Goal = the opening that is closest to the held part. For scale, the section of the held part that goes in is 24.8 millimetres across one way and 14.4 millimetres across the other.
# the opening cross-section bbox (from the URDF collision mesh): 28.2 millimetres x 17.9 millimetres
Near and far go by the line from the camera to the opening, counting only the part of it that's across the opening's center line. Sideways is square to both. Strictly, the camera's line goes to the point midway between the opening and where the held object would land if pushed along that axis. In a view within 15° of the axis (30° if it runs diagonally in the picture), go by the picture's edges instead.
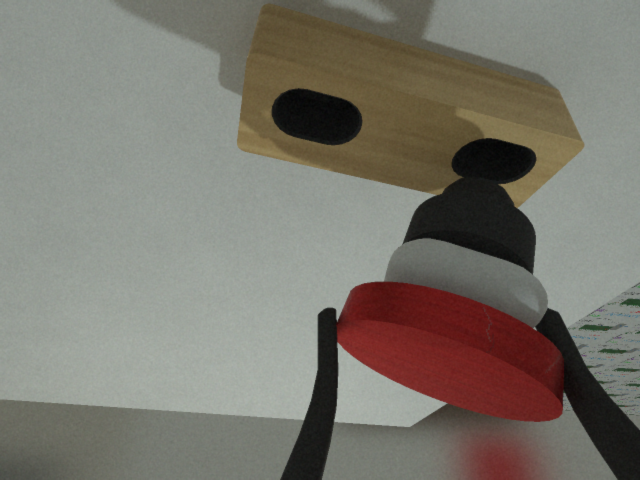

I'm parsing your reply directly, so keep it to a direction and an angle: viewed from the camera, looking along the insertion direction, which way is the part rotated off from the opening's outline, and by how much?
counterclockwise 14.9°
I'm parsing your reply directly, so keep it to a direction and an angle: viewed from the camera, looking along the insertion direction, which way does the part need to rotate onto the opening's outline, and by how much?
clockwise 14.9°
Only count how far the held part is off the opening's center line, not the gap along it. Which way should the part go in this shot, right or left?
It should go right.
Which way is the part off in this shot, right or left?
It's off to the left.
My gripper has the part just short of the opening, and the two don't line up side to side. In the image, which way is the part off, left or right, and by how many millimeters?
Left, 7 mm
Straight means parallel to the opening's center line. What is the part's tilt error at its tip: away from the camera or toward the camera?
The tip is off by 13.7° away from the camera.
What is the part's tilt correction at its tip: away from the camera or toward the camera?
The tip needs 13.7° toward the camera.
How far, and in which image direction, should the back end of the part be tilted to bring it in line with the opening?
15.1° to the right
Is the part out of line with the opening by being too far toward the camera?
No
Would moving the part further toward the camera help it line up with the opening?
Yes
